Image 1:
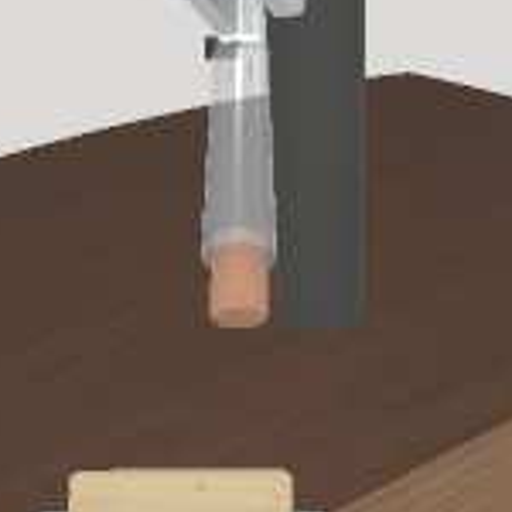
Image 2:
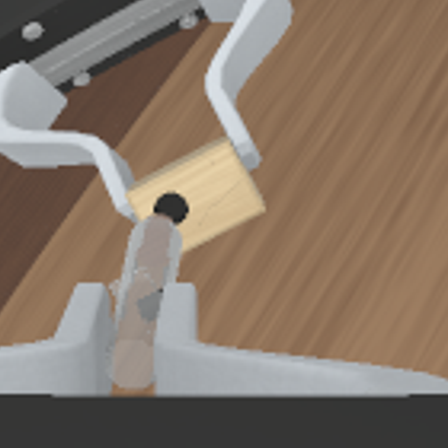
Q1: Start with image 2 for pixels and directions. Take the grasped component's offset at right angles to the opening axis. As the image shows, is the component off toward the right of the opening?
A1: No
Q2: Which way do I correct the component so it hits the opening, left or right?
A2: right
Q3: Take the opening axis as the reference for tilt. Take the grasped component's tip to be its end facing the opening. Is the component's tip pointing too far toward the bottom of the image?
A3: No
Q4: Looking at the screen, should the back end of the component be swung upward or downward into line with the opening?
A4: upward
